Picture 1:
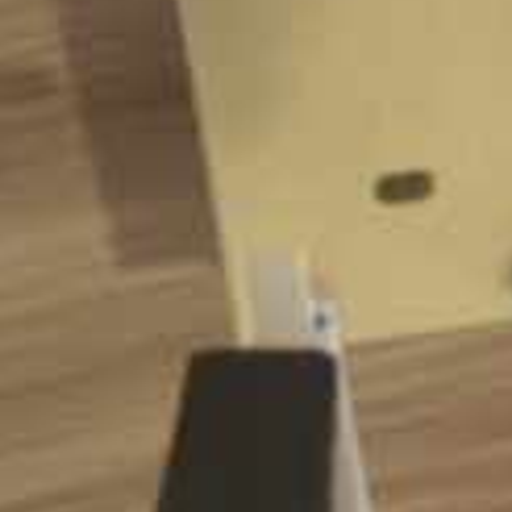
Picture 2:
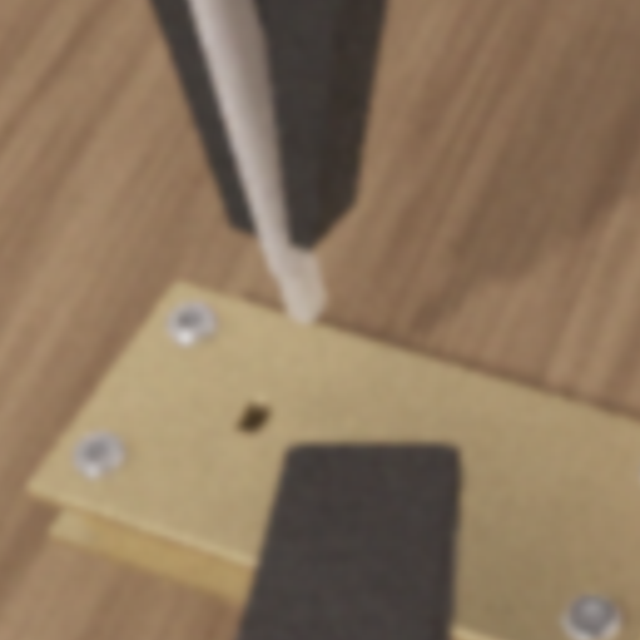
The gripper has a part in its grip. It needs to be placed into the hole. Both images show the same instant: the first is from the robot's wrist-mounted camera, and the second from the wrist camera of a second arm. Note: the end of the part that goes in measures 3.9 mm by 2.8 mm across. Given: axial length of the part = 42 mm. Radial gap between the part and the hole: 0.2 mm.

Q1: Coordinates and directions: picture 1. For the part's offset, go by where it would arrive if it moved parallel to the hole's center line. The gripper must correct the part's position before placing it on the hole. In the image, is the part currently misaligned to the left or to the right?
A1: To the left
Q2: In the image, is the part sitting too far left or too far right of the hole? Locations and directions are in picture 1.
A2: Left
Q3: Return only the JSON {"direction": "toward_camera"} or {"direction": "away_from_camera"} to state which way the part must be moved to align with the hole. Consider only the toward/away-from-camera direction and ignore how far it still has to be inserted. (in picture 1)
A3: {"direction": "away_from_camera"}
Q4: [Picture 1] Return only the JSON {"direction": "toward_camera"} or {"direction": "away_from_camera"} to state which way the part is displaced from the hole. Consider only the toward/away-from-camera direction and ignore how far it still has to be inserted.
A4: {"direction": "toward_camera"}
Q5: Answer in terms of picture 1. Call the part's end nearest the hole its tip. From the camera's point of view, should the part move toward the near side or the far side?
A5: Toward the far side.
